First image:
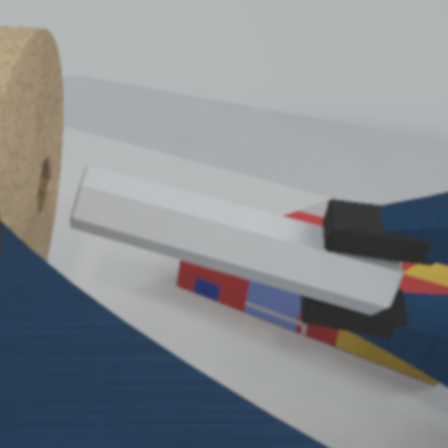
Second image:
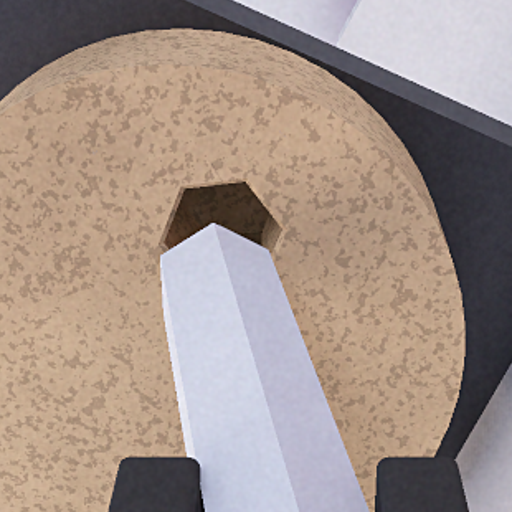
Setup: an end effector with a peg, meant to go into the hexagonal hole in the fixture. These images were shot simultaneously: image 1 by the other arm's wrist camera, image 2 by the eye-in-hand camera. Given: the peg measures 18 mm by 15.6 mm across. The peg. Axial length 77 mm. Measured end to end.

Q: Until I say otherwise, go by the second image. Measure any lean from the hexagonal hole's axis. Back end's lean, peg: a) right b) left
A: a
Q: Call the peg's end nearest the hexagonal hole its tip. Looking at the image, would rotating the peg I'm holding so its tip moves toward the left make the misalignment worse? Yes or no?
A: Yes
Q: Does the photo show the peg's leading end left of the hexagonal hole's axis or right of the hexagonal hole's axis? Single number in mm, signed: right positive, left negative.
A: -0.3
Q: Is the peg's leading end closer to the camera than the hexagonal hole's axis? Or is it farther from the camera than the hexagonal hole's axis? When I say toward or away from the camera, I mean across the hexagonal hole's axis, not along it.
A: farther
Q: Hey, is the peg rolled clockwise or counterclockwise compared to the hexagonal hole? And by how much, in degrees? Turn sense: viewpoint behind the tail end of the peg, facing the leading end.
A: counterclockwise, 23 degrees
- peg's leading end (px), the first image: (77, 196)
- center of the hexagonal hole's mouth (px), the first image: (44, 187)
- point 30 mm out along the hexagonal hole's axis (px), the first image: (156, 202)
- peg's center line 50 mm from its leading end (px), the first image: (271, 250)
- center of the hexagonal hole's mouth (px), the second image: (222, 237)
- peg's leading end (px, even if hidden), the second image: (214, 279)
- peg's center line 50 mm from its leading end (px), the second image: (262, 458)
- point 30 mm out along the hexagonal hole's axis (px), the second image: (211, 317)
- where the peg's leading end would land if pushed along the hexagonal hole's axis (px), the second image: (218, 256)
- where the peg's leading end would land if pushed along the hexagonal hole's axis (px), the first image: (42, 191)
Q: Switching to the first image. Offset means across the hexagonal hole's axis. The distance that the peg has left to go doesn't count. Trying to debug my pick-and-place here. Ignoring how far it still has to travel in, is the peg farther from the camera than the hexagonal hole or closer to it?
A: Closer
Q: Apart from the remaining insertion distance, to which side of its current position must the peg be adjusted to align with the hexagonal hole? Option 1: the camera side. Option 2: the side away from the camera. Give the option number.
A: 2
